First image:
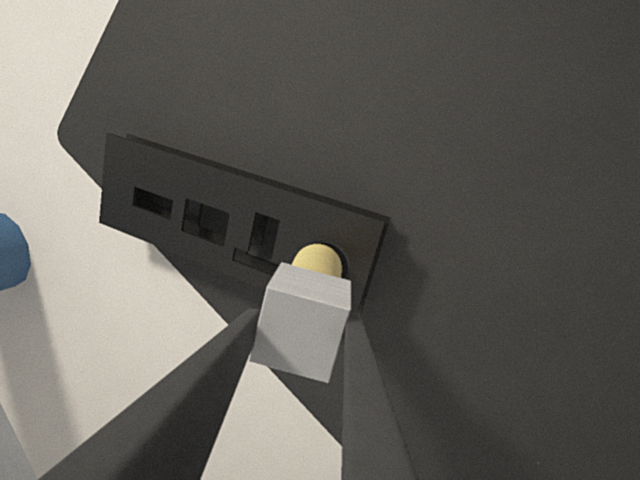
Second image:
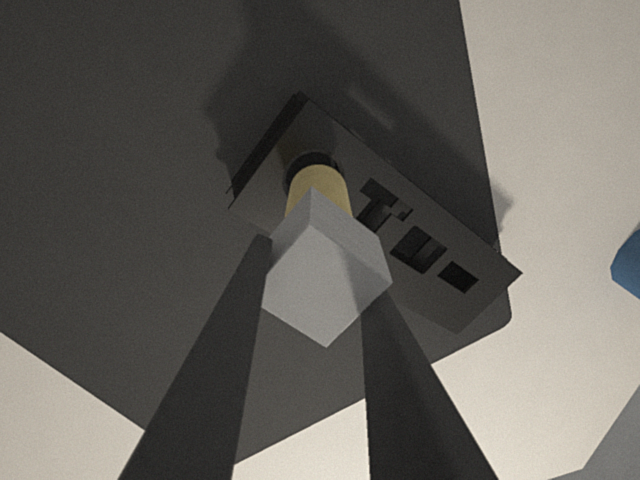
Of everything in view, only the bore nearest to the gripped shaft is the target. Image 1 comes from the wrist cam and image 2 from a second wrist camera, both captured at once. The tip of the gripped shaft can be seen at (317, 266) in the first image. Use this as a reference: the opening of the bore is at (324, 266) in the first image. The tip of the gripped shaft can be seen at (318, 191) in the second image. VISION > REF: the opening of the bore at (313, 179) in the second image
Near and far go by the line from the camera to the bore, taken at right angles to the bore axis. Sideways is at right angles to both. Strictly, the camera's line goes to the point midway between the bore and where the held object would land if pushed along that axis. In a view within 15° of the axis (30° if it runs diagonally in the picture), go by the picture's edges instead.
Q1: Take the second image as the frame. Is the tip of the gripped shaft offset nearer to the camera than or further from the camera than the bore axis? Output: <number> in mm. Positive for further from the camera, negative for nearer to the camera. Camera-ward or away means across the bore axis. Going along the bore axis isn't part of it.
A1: +2.1
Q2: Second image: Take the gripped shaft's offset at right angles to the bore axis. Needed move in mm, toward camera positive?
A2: 2.1 mm
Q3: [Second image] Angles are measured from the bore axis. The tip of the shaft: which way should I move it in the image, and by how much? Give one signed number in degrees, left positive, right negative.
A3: 9°
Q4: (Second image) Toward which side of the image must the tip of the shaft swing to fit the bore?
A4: Left
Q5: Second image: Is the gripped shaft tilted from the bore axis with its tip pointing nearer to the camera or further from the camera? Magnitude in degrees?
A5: 13 deg further
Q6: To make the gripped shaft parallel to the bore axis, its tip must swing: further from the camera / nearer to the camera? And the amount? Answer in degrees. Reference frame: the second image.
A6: 13 deg nearer
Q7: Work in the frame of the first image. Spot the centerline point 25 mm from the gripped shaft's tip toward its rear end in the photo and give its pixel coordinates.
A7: (313, 280)
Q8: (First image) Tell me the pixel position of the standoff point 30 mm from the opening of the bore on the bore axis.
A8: (305, 280)
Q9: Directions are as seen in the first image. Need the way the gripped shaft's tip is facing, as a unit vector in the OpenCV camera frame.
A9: [0.06, -0.22, 0.97]
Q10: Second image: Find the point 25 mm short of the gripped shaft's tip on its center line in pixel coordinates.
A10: (318, 209)
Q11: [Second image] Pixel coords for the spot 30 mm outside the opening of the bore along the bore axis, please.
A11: (329, 206)
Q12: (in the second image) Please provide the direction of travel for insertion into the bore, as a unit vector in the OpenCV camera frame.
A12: [-0.26, -0.53, 0.81]
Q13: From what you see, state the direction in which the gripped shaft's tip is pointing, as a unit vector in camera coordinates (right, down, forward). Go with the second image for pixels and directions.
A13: [-0.01, -0.44, 0.90]
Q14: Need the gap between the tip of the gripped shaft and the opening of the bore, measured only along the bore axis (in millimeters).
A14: 9.0
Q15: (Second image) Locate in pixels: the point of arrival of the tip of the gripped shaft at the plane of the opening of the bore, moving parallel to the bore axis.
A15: (314, 184)
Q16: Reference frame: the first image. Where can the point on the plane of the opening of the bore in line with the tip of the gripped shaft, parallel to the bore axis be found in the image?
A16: (322, 263)
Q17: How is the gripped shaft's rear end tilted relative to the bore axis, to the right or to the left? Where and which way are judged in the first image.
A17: right
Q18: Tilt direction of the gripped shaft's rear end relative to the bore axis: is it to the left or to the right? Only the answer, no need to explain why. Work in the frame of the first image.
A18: right
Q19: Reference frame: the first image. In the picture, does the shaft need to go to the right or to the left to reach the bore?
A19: It needs to go to the right.
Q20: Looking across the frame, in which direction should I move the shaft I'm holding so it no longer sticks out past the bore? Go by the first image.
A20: To the right.
